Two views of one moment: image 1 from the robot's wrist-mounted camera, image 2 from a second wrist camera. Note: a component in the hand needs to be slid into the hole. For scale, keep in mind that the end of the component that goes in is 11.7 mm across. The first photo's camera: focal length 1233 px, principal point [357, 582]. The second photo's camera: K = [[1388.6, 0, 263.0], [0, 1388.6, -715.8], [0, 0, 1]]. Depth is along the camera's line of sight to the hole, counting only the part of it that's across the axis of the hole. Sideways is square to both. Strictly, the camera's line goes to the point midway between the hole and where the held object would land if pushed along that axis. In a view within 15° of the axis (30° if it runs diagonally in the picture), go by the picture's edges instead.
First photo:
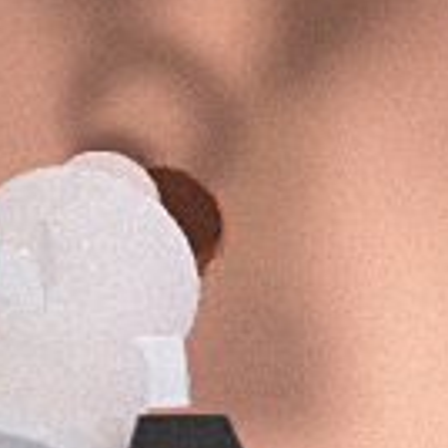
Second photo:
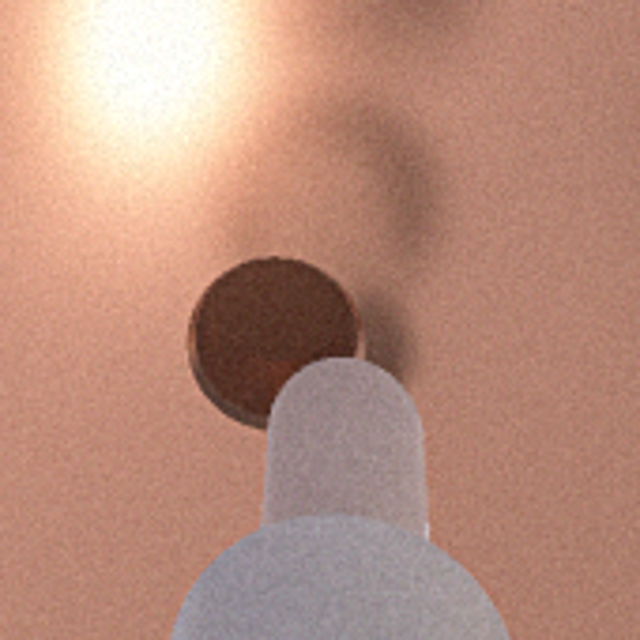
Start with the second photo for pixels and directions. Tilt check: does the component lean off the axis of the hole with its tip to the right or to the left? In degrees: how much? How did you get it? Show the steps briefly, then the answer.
Tip at [345, 428]
10 mm back along its center line: [344, 553]
If it were straight, that would be at [351, 553]
The difference has a component of 7.2 px to the left
At about 14.65 px/mm, that's 7.2 / 14.65 = 0.5 mm
Its rear end leans asin(0.5 / 10) = 3° that way, so its tip points to the right
Final answer: 3° right

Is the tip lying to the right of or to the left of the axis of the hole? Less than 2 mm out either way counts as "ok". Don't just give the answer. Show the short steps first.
Tip at [345, 428], hole at [276, 344]
Gap along the axis ≈ 3.2 mm
Pushed straight in, it lands at [344, 393]
Its miss has a component of 67.3 px to the right
Scale that way ≈ 12.86 px/mm
Offset = 67.3 / 12.86 = 5.2 mm
Final answer: Right

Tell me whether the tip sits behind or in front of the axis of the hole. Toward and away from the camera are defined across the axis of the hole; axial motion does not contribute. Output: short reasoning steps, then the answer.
The second photo: tip at [345, 428], hole at [276, 344]
The first photo: tip at [106, 204], hole at [164, 228]
Let g be the gap along the axis, d the offset away from the second photo's camera, and s the offset to the right in the second photo
s ≈ 5.2 mm
In the second photo it looks 4.9 mm out along the axis: 0.63 g + 0.78 d - 0.02 s = 4.9
In the first photo it looks 0.0 mm out along the axis: 0.42 g - 0.83 d + 0.36 s = 0.0
Solving: g = 3.2 mm, d = 3.9 mm
Final answer: Behind

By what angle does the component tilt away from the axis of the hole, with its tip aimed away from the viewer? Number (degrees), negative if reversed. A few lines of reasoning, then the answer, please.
If it were straight, the component would be seen about 41° from end-on
It's seen about 41° from end-on
Its rear end leans 41 - 41 = 0°
Final answer: 0
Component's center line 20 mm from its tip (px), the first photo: [79, 288]
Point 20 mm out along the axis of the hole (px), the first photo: [135, 312]
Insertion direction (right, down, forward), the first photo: [0.02, -0.63, 0.78]
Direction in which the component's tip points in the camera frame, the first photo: [-0.03, -0.63, 0.78]
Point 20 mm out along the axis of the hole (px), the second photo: [272, 594]
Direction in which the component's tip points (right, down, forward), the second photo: [0.07, -0.03, 1.00]
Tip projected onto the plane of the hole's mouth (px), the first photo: [112, 192]
